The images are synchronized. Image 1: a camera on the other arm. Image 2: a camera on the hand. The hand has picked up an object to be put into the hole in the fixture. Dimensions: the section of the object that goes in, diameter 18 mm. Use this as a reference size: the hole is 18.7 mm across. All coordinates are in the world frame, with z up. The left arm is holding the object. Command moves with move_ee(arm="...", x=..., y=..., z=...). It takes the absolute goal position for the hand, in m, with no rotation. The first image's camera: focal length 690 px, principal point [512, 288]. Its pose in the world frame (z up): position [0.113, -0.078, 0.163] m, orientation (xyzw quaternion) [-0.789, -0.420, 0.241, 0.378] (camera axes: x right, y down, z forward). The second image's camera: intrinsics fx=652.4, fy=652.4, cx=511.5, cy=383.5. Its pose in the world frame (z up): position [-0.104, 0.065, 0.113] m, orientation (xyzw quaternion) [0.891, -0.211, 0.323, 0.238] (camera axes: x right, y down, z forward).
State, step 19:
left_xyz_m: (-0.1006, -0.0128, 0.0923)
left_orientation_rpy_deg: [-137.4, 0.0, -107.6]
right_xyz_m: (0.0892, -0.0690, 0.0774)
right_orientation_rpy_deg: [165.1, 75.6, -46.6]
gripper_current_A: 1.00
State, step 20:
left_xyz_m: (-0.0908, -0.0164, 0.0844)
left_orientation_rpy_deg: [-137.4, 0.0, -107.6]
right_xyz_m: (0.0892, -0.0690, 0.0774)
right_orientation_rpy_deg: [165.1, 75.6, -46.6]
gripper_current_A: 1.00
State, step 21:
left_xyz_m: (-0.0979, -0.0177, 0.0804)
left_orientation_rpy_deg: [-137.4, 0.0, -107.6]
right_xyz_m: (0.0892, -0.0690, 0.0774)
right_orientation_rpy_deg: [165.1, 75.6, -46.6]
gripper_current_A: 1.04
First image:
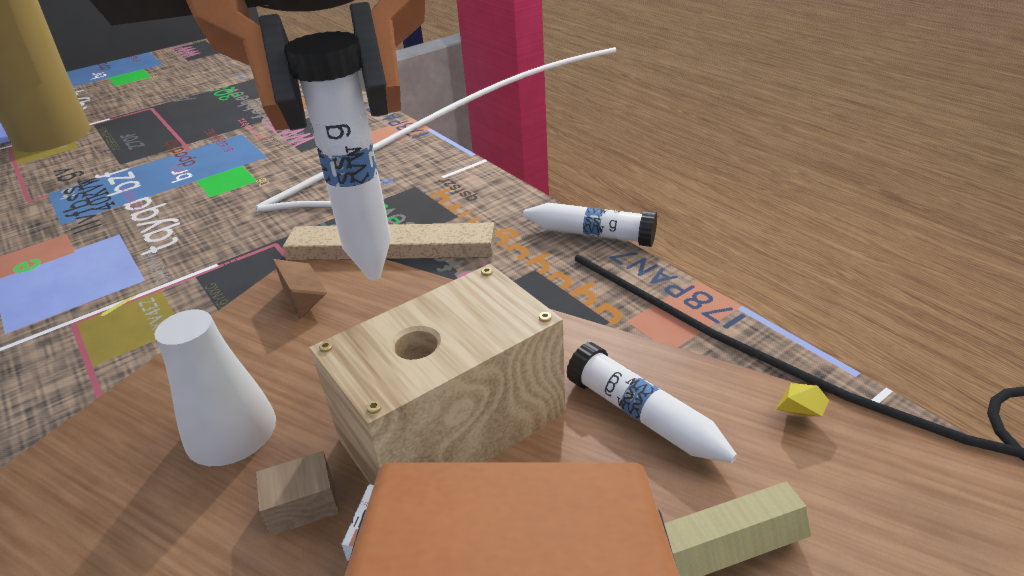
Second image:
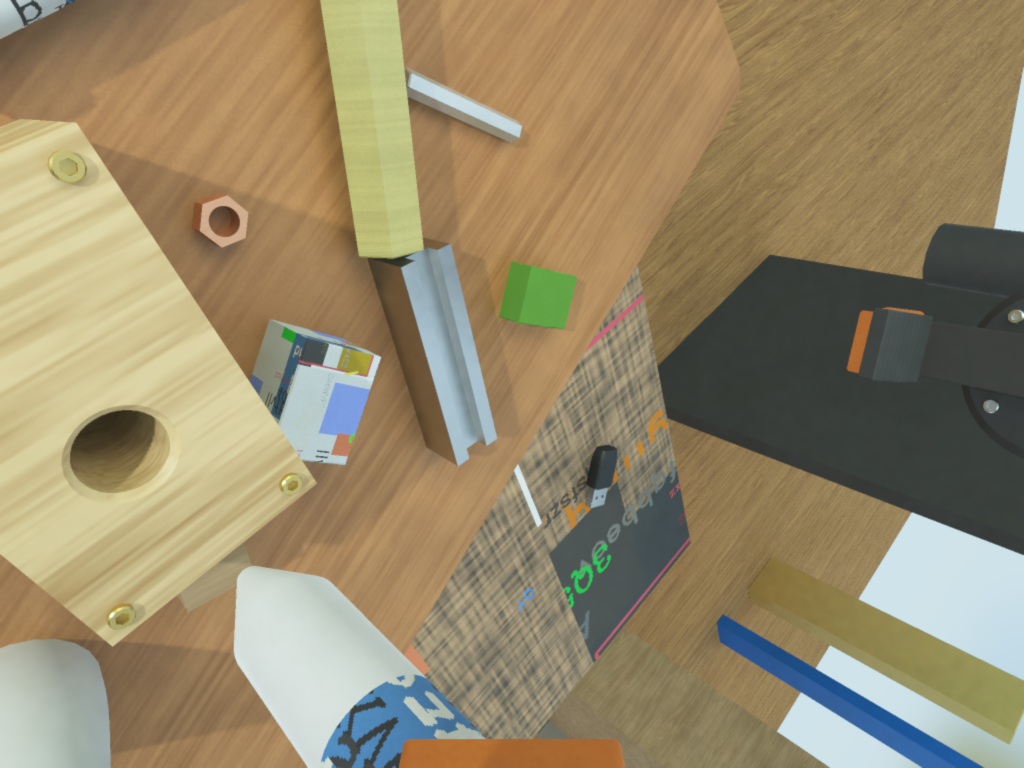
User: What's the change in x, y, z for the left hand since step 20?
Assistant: (-0.0071, -0.0013, -0.0040)

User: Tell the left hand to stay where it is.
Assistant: move_ee(arm="left", x=-0.0979, y=-0.0177, z=0.0804)
